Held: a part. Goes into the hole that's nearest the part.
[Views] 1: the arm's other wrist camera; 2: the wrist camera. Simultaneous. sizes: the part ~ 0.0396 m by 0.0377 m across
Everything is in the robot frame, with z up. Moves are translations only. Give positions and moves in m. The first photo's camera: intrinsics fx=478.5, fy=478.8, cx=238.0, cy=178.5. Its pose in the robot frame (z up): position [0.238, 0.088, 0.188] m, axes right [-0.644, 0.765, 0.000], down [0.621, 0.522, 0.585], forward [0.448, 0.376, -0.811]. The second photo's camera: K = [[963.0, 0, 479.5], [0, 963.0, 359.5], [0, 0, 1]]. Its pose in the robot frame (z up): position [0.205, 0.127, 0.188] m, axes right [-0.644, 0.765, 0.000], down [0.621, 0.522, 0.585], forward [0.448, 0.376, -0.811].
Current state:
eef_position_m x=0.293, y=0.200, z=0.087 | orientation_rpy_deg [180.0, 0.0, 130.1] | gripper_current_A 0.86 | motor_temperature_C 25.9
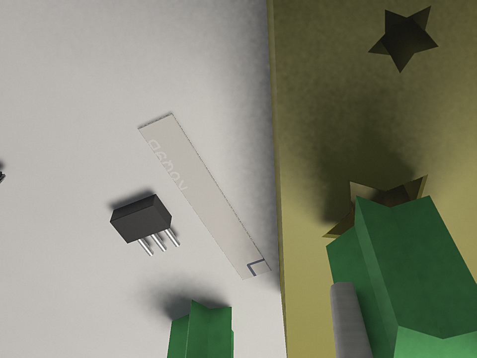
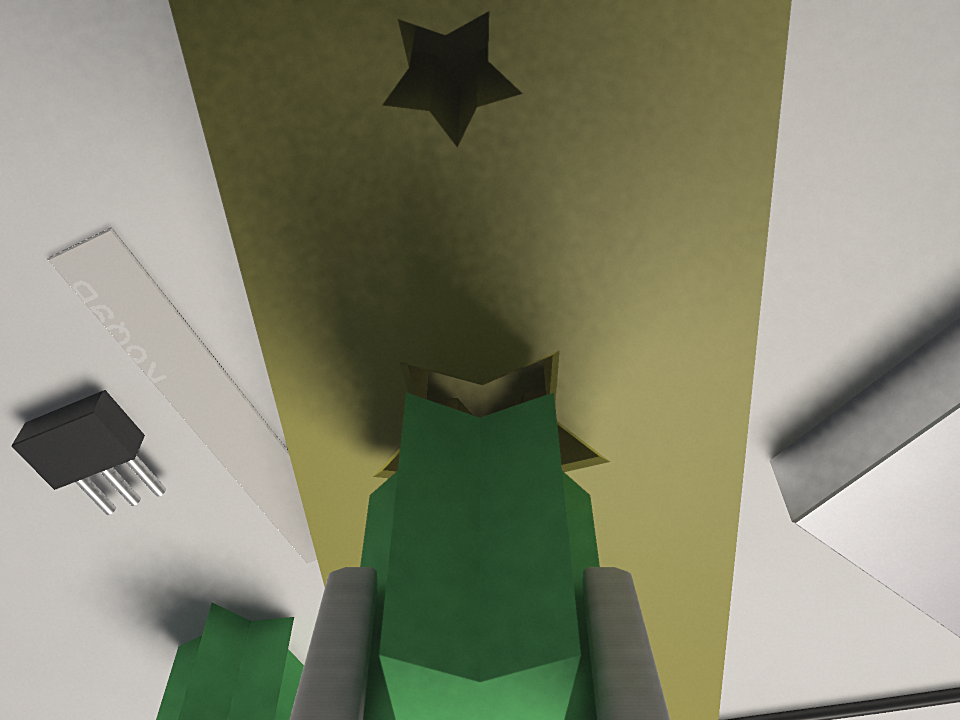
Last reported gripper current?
0.86 A
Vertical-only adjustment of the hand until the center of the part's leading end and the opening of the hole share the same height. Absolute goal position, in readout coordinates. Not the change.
x=0.293, y=0.200, z=0.079
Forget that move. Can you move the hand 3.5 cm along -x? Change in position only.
x=-0.035, y=0.000, z=0.000
